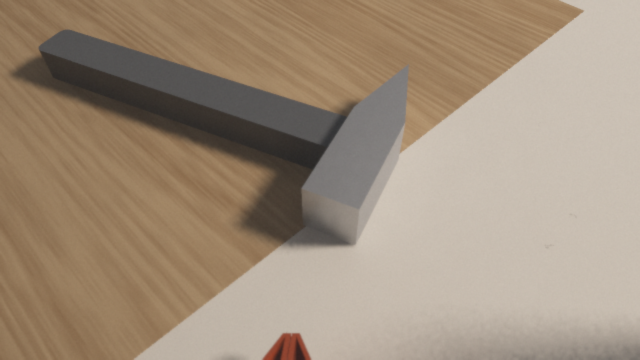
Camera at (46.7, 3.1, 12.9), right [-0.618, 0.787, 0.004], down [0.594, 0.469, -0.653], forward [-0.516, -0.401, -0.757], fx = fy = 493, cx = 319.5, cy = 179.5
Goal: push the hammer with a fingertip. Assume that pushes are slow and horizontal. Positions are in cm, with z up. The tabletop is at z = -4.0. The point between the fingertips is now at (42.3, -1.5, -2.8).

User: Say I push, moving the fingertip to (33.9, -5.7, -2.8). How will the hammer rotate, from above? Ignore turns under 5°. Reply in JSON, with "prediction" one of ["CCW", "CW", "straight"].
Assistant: {"prediction": "straight"}

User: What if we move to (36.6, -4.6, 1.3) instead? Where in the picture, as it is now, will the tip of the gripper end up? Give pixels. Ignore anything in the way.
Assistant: (324, 122)
